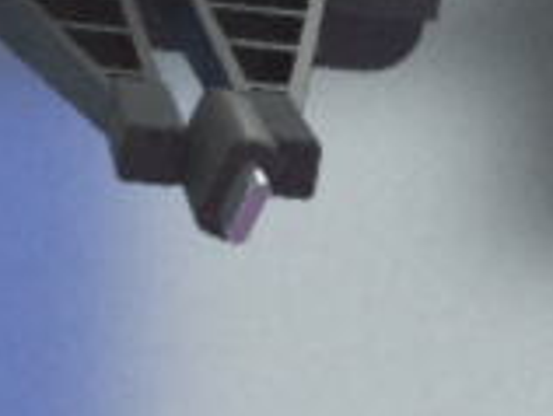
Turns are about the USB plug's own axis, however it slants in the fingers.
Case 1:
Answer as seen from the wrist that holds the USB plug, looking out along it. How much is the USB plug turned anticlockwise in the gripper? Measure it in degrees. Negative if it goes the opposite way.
17
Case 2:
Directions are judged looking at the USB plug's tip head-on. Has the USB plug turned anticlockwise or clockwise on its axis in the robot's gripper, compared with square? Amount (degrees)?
17° clockwise
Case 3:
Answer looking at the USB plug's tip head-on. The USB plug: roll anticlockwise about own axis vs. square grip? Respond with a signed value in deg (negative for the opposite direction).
-17
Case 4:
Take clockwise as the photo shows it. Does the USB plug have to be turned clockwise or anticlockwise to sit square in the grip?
Anticlockwise
